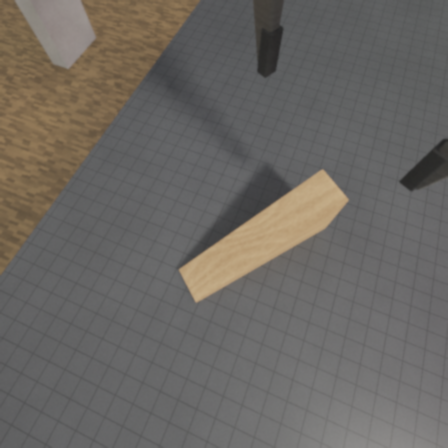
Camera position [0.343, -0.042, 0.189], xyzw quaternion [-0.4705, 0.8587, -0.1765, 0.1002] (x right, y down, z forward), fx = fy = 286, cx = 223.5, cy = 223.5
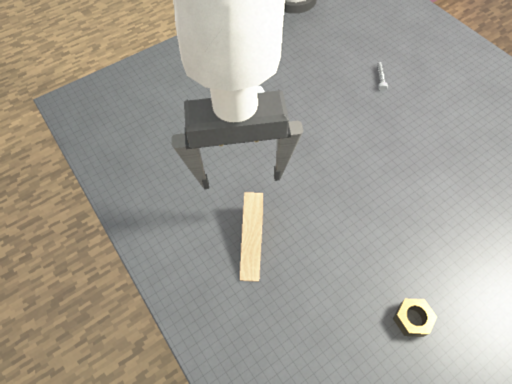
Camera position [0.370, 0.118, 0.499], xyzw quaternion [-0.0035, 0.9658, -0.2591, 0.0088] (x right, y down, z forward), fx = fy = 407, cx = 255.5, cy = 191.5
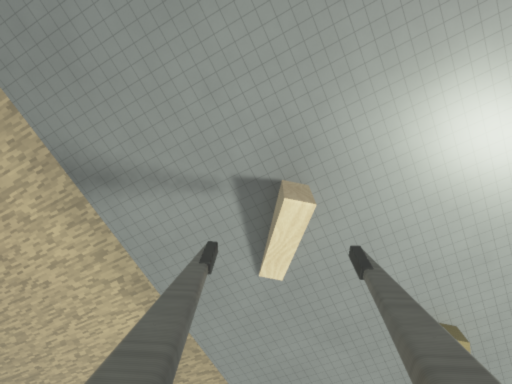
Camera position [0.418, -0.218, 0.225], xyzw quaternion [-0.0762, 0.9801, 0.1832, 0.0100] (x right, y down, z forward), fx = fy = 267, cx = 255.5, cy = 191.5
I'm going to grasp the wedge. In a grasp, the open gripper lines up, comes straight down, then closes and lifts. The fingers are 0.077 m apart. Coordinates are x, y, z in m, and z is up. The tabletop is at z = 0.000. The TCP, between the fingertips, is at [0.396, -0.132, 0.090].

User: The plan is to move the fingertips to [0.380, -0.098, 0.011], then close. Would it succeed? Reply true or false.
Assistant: true

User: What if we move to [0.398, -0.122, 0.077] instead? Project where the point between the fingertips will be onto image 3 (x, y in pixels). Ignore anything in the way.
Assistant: [275, 250]

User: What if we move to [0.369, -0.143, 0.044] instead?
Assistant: [319, 207]
